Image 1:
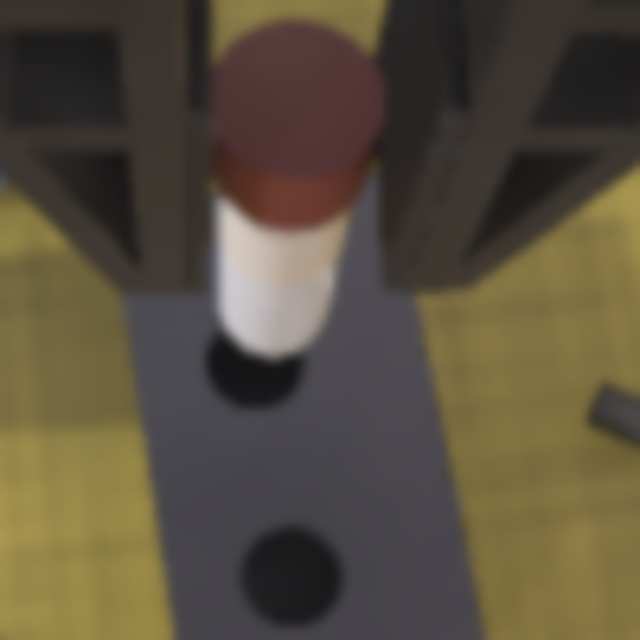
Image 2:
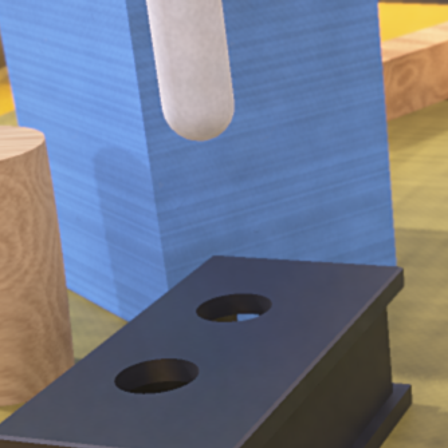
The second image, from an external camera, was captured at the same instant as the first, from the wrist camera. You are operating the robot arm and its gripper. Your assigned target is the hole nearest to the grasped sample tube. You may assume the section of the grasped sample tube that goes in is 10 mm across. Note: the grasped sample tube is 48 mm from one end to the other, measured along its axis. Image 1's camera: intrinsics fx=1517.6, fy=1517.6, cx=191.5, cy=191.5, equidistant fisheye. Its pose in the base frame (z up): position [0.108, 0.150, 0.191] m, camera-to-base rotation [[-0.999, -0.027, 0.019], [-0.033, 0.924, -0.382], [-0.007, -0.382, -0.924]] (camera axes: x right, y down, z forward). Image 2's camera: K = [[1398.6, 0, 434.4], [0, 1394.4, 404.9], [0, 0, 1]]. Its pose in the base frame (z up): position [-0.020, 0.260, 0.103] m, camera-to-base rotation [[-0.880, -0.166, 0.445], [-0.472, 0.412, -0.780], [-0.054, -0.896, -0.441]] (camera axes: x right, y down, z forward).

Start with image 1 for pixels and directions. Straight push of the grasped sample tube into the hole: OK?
Not yet. Shift the grasped sample tube 1.1 mm left and 3.1 mm to the far side. Then guide it straight in.
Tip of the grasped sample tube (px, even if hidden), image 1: (272, 316)
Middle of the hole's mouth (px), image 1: (255, 361)
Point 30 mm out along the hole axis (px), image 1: (265, 274)
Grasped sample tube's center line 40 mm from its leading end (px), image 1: (291, 145)
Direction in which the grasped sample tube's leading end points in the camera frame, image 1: [0.01, 0.38, 0.92]
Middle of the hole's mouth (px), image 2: (234, 307)
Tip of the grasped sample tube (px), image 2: (202, 139)
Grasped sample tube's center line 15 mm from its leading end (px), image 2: (188, 31)
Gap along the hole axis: 27.0 mm
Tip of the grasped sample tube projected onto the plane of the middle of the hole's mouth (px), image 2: (225, 315)
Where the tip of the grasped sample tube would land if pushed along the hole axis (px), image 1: (261, 389)
